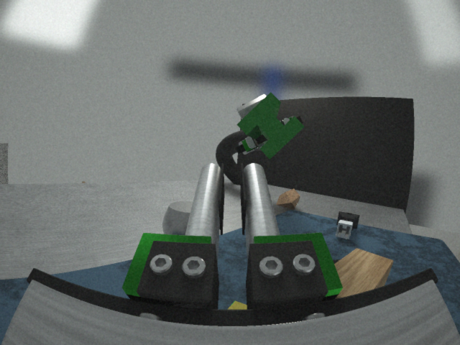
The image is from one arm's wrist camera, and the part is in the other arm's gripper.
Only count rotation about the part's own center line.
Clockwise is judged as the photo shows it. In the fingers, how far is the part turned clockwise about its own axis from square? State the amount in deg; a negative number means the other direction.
-17
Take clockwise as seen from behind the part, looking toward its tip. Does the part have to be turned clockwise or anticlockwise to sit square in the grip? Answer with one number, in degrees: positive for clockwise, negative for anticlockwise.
-17
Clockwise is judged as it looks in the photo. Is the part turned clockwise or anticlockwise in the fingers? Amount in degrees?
Anticlockwise, 17°
